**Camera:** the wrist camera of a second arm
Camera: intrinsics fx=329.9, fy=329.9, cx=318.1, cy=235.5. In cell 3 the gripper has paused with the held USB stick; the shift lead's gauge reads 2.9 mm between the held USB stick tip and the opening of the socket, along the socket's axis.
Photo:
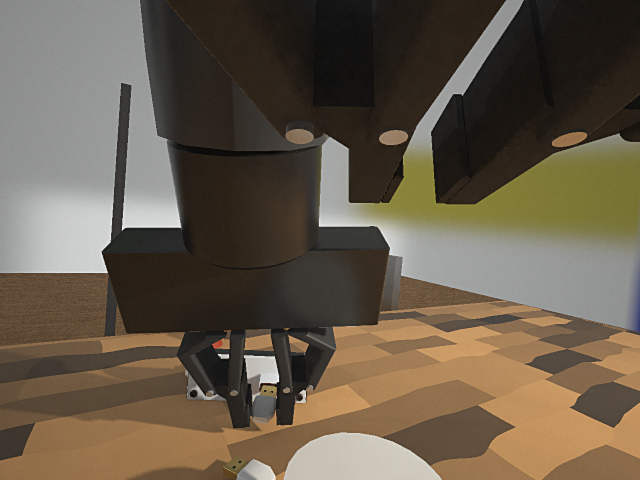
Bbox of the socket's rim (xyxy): [260, 384, 276, 390]
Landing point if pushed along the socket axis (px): (270, 386)
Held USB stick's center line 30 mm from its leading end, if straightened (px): (268, 409)
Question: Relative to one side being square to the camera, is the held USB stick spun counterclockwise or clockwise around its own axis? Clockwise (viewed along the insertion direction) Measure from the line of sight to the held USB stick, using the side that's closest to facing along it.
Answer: Counterclockwise
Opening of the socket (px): (268, 387)
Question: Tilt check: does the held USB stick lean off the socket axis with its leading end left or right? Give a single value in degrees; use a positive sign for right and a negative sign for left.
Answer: 9.6
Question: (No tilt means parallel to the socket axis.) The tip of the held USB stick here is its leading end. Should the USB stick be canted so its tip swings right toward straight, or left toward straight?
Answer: Left
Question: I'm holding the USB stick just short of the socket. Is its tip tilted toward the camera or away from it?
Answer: Toward the camera.
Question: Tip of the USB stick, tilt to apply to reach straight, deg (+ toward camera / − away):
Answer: -17.5°
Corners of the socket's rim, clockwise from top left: (261, 384), (276, 384), (276, 390), (260, 390)
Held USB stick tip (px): (270, 388)
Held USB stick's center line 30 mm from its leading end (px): (260, 419)
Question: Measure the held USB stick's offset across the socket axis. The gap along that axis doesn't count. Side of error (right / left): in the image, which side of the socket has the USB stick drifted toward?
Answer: Right
